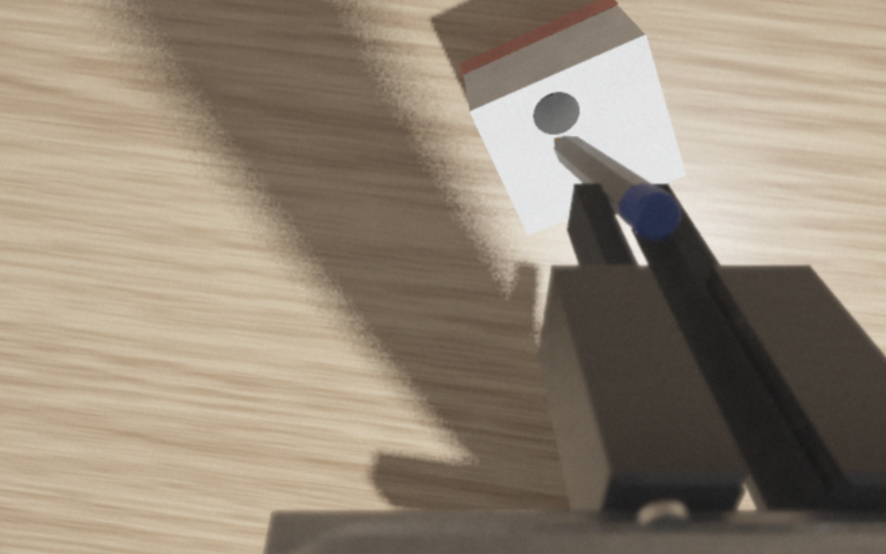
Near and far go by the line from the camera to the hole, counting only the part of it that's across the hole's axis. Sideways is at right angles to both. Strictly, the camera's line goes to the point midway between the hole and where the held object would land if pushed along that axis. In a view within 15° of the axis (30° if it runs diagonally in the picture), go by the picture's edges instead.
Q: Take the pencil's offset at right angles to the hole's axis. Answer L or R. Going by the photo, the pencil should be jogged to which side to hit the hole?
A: R
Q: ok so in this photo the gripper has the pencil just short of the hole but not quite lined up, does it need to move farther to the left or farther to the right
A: farther to the right
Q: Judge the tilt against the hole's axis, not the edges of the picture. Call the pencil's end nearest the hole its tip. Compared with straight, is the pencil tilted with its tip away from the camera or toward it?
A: It's tilted with its tip away from the camera.
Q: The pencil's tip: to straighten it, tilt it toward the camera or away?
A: Toward, by 17°.
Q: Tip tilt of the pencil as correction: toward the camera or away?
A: As correction, the tip should be tilted 17° toward the camera.
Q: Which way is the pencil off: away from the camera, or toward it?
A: toward
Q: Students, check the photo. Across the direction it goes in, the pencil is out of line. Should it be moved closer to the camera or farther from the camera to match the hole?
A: Farther
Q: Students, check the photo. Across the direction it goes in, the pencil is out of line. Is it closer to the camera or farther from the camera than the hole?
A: Closer
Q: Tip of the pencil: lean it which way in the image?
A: Right
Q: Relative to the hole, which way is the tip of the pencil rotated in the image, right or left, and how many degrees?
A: Left, 7 degrees
